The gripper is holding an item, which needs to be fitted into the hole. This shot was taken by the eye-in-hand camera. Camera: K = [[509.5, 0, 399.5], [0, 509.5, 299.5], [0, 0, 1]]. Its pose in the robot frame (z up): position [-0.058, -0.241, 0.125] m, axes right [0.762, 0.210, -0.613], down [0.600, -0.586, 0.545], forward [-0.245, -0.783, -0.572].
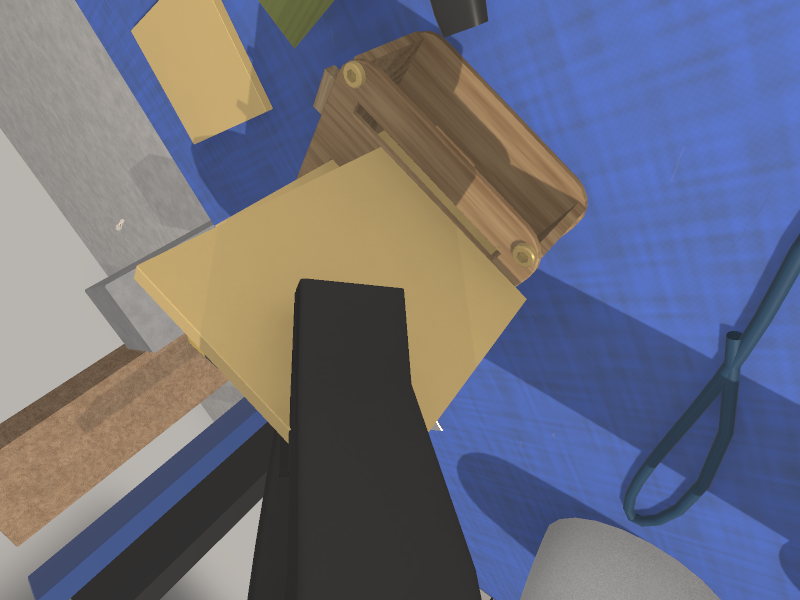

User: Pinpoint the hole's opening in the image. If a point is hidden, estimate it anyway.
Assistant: (423,182)
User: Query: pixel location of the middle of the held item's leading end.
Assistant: (449,226)
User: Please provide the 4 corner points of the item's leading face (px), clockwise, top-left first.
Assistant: (381,146), (527,298), (517,305), (374,156)
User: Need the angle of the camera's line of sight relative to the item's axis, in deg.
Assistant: 36°
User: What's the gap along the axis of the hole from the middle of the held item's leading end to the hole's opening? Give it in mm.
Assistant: 5 mm
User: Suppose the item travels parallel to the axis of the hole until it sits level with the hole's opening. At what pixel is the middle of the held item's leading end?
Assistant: (458,218)
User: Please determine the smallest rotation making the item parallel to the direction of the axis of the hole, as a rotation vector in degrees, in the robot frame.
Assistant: [9, -3, 0]
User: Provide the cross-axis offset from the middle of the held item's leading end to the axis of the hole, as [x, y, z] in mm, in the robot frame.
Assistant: [-13.6, 3.5, 0.0]
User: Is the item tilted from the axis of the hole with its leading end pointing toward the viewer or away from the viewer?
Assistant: away
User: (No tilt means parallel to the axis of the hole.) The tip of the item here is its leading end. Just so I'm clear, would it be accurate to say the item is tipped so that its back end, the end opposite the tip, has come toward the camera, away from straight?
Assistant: Yes
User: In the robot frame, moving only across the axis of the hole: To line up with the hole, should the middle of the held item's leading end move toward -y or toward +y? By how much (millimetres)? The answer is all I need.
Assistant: +y, 4 mm
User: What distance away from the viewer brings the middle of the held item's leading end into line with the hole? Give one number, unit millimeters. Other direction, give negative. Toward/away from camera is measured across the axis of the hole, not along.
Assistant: +2
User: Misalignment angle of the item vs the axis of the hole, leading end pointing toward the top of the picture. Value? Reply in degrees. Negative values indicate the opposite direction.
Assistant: -1
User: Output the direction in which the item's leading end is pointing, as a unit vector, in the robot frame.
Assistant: [-0.06, -0.16, -0.99]
